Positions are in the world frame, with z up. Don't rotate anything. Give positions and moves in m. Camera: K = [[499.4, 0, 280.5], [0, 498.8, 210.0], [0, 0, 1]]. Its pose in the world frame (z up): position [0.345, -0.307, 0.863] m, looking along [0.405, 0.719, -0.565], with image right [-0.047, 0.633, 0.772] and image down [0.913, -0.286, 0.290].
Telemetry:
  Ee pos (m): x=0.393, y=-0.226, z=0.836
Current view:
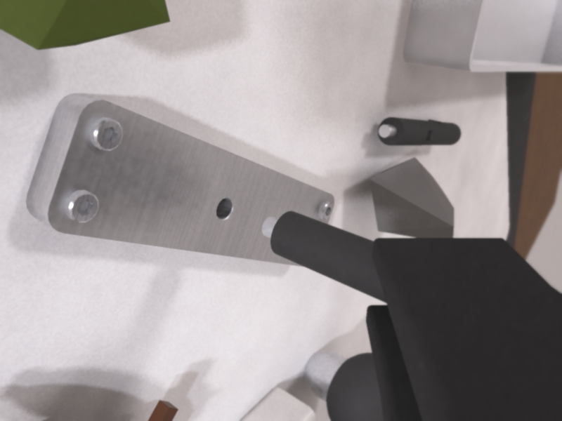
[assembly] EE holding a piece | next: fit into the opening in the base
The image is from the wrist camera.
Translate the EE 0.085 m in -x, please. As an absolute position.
x=0.308, y=-0.226, z=0.836
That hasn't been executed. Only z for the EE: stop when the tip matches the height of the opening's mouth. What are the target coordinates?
x=0.393, y=-0.226, z=0.822
